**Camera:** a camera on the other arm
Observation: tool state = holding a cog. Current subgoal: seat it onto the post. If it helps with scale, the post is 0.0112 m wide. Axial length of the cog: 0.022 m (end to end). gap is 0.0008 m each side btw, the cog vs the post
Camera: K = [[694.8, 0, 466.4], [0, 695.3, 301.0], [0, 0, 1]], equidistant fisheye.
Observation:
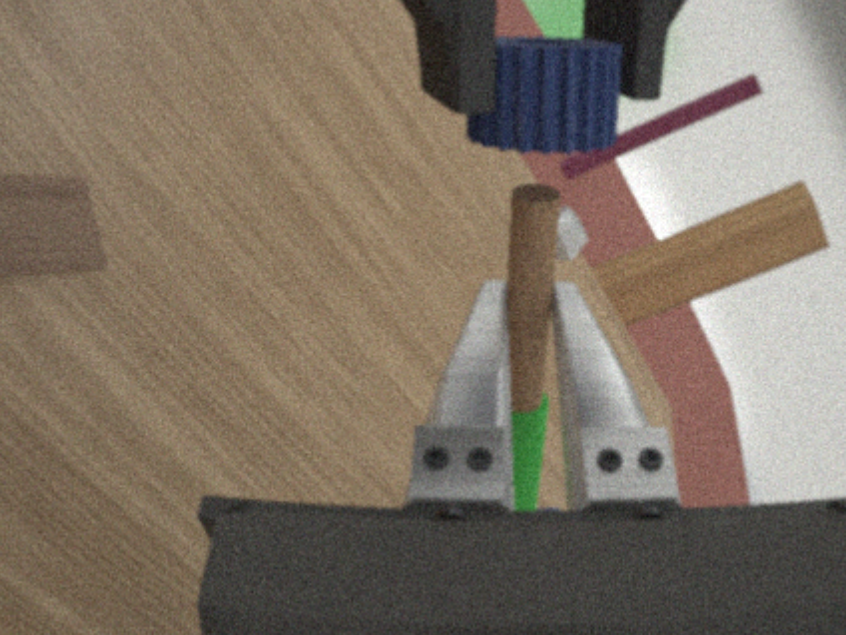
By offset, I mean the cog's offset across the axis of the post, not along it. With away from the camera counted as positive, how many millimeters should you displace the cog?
-4.8 mm
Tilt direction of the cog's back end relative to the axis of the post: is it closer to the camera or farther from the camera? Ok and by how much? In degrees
Farther, 6.3 deg
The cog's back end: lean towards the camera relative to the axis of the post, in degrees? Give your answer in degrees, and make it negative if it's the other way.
-6.3
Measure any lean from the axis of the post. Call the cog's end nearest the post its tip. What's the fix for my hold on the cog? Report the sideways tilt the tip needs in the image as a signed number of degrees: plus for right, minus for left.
-1.9°
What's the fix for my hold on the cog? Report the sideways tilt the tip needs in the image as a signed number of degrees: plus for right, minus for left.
-1.9°
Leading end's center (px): (541, 137)
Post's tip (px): (536, 192)
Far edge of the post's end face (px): (536, 183)
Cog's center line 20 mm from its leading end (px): (543, 49)
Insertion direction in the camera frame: [-0.01, 0.85, 0.53]
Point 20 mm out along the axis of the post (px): (541, 108)
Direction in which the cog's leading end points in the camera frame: [0.01, 0.90, 0.43]
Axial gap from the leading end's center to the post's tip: 11.9 mm
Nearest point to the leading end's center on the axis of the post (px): (539, 143)
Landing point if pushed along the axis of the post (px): (538, 185)
